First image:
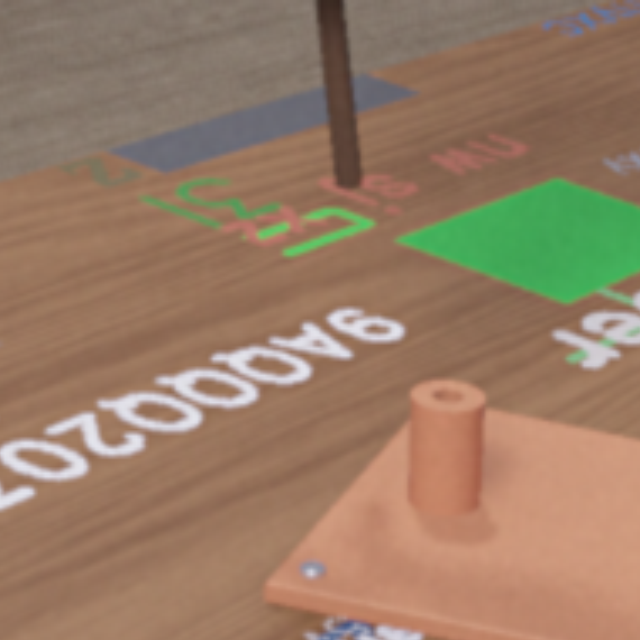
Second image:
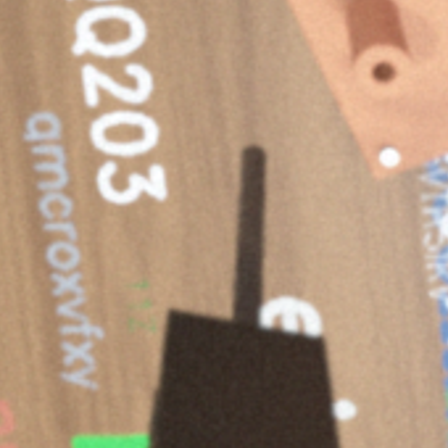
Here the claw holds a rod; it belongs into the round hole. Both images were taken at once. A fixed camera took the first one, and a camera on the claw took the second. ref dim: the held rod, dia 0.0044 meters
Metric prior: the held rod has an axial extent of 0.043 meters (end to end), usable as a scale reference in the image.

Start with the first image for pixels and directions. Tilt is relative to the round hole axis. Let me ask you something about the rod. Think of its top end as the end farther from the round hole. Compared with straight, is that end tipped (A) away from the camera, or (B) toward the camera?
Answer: B

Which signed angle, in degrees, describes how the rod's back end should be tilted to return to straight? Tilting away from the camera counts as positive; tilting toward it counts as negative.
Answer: +4.2°

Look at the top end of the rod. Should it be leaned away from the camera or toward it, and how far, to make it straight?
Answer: Away from the camera, 4.2 degrees

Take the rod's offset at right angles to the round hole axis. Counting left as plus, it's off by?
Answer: 16.4 mm

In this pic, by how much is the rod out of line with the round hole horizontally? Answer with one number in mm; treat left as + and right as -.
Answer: +16.4 mm

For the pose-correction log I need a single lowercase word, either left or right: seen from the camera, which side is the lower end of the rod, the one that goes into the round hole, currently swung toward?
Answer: right

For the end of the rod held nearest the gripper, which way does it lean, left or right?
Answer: left

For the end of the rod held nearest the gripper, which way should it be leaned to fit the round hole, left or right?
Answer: right

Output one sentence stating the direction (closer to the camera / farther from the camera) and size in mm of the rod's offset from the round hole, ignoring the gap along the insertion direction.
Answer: The rod is 19.8 mm farther from the camera.

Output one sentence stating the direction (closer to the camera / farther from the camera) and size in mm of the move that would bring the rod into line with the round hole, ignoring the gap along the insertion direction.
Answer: Move it 19.8 mm closer to the camera.
